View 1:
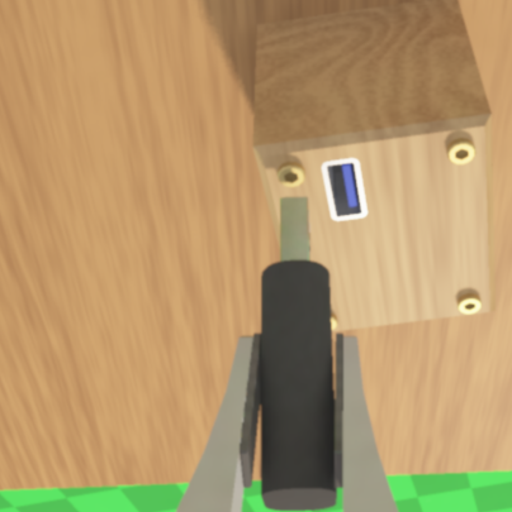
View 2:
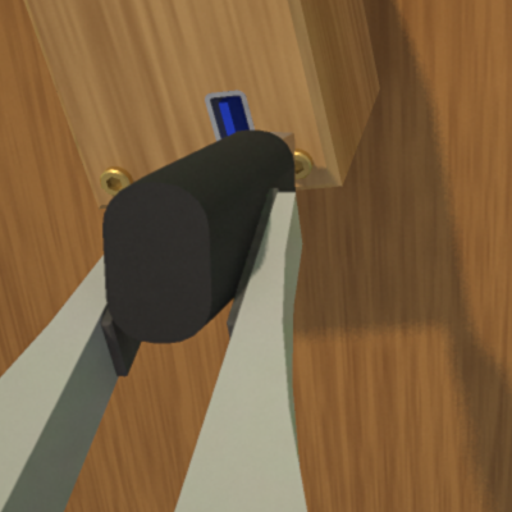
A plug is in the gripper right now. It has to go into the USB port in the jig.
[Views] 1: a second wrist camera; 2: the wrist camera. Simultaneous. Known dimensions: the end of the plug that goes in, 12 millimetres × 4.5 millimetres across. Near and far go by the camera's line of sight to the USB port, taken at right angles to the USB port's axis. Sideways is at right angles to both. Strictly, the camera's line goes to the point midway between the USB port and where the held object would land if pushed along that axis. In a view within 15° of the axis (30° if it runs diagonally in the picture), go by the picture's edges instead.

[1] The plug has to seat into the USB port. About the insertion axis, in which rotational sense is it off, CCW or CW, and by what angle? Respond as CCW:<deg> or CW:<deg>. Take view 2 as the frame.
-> CW:7
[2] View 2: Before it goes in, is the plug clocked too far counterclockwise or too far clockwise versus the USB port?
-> clockwise
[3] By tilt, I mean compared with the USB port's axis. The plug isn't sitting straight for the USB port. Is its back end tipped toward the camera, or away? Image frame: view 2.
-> Toward
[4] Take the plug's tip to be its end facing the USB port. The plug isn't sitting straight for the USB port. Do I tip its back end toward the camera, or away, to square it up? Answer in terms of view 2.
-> Away
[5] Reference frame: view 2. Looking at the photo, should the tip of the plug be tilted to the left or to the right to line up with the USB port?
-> To the left.
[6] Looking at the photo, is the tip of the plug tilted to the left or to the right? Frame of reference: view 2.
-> To the right.
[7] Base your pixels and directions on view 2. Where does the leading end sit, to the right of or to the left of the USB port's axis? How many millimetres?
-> 8 mm right
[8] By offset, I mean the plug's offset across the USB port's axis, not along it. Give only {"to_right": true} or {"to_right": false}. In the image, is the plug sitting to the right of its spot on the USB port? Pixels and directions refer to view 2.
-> {"to_right": true}
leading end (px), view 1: (295, 214)
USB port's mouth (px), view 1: (344, 190)
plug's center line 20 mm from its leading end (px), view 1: (297, 328)
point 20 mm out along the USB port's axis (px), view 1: (351, 275)
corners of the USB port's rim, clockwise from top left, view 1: (325, 165), (354, 161), (362, 213), (336, 217)
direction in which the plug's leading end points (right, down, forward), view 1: [-0.04, -0.87, 0.49]
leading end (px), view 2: (280, 173)
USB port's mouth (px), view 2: (235, 133)
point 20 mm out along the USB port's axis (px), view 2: (190, 201)
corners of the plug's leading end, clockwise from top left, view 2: (263, 131), (295, 132), (296, 215), (265, 214)
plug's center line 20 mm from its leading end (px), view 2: (237, 204)
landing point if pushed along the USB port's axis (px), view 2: (293, 148)
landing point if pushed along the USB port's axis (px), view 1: (294, 182)
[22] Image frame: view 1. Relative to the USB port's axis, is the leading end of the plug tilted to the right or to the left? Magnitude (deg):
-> 1° right
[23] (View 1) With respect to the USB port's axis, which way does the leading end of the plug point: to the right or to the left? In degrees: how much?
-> 1° right
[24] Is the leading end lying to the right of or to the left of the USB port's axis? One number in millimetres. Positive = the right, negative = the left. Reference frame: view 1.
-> -8
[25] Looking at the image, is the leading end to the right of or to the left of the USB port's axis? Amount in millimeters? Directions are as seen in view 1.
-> 8 mm left
